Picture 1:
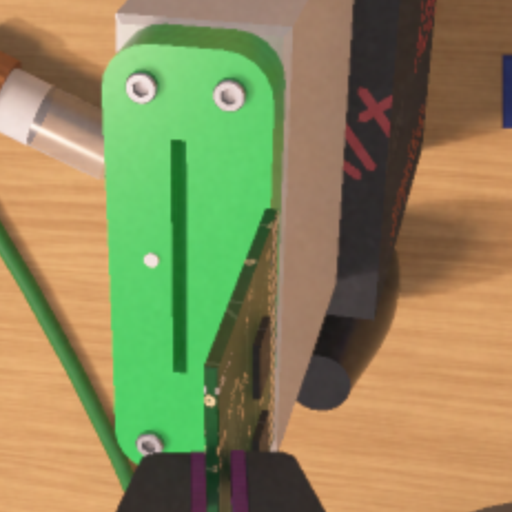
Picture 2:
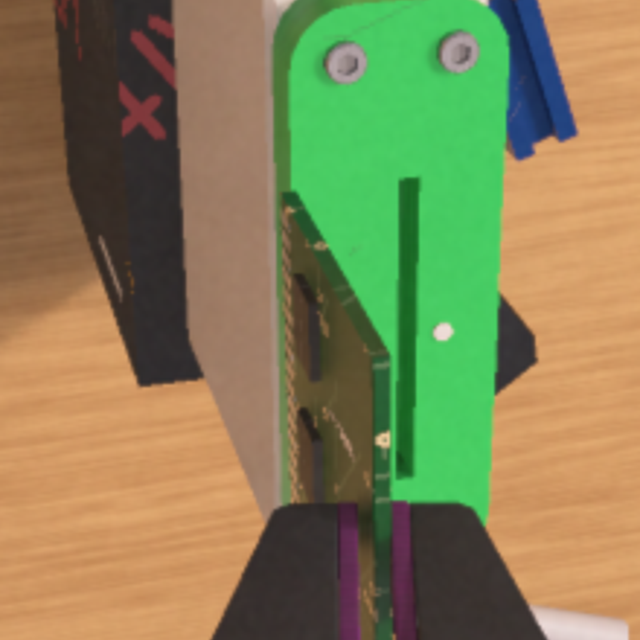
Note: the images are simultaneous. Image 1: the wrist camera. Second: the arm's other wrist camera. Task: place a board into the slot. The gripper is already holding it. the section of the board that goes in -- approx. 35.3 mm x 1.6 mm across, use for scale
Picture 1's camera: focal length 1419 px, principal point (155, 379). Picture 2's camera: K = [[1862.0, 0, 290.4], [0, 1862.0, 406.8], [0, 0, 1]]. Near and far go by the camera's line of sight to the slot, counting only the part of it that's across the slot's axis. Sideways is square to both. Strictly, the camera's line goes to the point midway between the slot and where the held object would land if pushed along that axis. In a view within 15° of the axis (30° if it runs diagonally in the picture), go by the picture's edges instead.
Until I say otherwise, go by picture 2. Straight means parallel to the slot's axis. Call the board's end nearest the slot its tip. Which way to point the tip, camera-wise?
Toward the camera.
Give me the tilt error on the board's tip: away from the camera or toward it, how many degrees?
Away from the camera, 2°
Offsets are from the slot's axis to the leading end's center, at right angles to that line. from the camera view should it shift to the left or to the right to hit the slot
to the right
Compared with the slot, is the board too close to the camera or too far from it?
Too close
